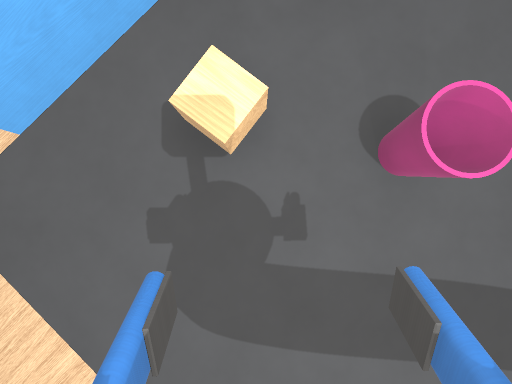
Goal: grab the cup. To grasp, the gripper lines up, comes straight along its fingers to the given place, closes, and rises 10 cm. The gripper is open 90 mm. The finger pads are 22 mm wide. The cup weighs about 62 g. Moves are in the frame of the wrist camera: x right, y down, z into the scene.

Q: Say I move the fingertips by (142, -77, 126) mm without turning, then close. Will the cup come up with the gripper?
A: Yes
